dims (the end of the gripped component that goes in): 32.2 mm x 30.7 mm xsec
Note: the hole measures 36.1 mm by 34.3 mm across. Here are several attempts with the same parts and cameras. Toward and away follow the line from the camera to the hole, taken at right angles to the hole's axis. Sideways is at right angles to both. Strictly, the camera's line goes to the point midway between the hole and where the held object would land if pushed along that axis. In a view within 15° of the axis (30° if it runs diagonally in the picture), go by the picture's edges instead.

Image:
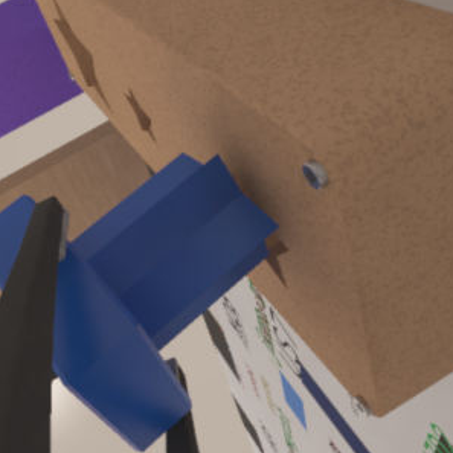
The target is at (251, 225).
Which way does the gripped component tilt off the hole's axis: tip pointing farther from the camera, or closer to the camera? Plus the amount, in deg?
Farther, 3°
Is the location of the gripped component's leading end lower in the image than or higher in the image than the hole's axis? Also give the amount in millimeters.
Higher, 7.8 mm
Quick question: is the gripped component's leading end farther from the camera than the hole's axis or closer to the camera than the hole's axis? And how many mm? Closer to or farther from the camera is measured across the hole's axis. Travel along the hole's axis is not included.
Closer, 12.3 mm

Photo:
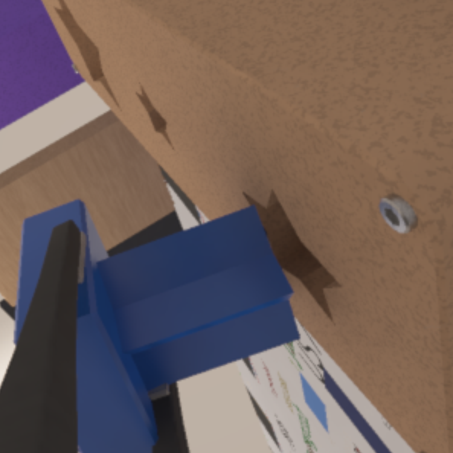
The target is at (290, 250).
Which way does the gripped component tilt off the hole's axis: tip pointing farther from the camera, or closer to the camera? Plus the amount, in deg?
Closer, 5°
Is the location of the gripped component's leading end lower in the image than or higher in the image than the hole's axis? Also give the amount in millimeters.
Lower, 0.6 mm
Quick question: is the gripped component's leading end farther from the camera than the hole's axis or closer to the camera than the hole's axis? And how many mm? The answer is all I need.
Farther, 6.4 mm

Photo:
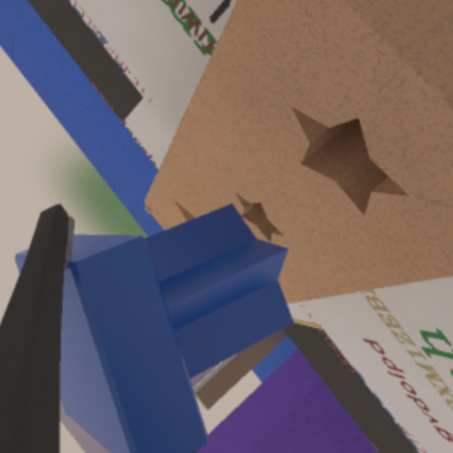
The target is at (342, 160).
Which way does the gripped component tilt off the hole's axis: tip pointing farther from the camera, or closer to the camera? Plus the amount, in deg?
Farther, 17°
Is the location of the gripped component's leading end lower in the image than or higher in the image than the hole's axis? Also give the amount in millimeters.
Lower, 4.9 mm
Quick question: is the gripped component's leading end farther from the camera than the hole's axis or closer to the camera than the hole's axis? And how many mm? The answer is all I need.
Farther, 9.4 mm

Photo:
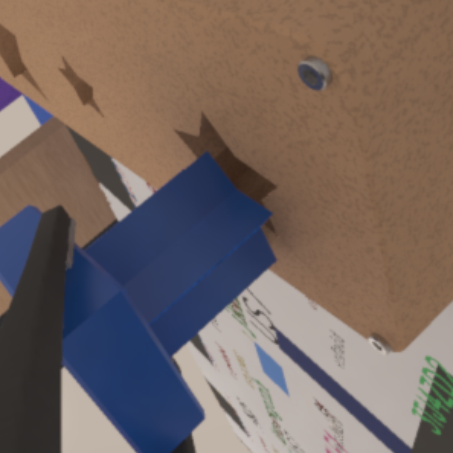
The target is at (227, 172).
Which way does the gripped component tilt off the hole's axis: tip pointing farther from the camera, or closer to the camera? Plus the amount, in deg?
Farther, 2°
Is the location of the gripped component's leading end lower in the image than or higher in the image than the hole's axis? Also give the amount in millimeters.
Lower, 6.2 mm
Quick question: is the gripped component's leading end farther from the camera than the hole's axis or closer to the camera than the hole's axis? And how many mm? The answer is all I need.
Farther, 7.1 mm

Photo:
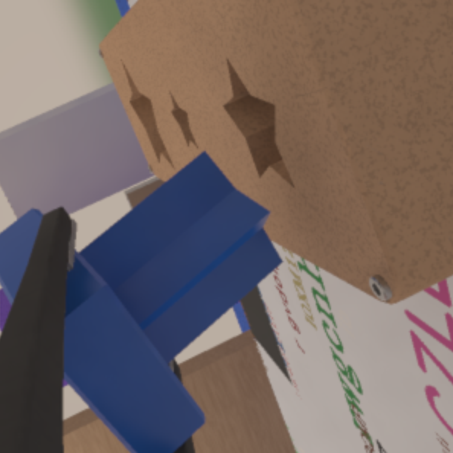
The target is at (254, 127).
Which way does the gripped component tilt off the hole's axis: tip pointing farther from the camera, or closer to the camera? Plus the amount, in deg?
Farther, 5°
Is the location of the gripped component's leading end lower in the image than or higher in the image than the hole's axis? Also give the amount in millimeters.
Lower, 15.0 mm
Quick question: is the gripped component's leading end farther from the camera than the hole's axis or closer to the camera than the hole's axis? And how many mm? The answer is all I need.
Closer, 5.1 mm

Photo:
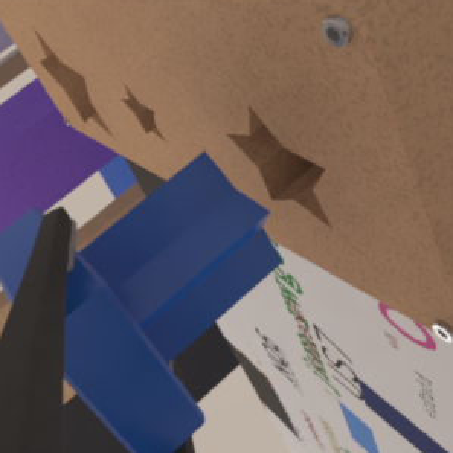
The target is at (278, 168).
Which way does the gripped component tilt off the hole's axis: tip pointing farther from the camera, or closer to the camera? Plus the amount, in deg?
0°
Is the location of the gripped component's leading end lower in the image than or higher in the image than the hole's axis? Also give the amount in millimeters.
0.0 mm
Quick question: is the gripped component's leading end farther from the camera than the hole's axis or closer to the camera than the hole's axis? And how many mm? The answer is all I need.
0.0 mm

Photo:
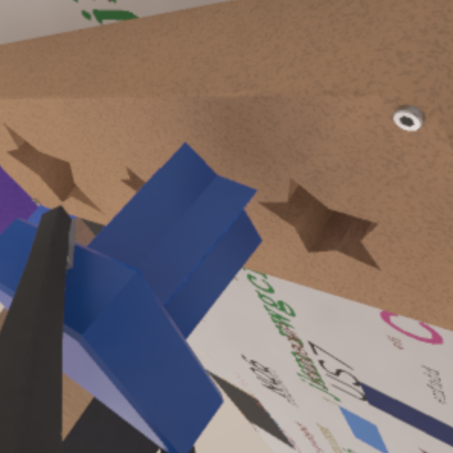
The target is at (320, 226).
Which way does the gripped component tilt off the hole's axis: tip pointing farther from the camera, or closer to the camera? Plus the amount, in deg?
Farther, 4°
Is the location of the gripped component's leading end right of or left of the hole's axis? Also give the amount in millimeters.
Left, 26.5 mm
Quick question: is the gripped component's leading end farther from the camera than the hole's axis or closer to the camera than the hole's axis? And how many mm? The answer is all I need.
Closer, 9.4 mm

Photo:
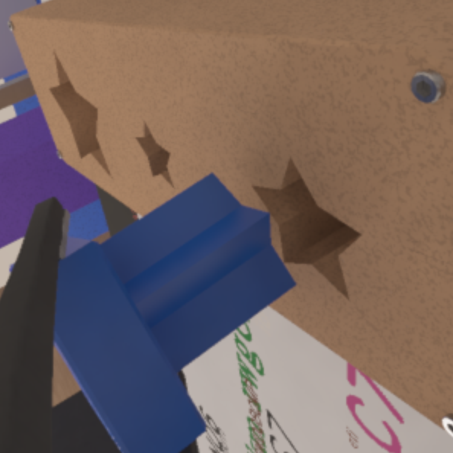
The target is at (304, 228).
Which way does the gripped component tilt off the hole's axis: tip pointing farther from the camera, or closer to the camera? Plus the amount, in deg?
Closer, 3°
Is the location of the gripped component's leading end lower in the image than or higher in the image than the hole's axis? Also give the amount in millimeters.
Higher, 5.9 mm
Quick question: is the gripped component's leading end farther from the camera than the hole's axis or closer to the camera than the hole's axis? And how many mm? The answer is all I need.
Farther, 7.8 mm
